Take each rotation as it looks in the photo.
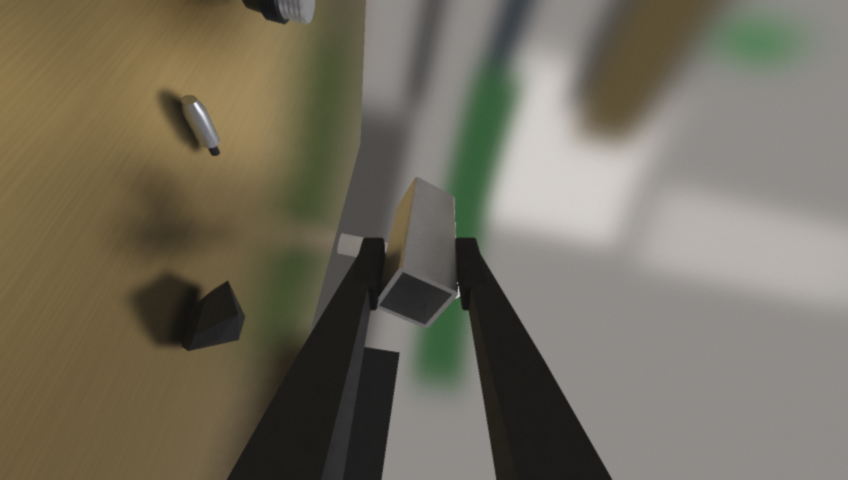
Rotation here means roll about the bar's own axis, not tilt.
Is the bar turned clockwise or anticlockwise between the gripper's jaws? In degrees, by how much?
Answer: Clockwise, 28.8 degrees
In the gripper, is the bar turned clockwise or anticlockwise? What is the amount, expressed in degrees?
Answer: Clockwise, 28.8 degrees
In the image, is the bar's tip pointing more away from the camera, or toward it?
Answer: Away
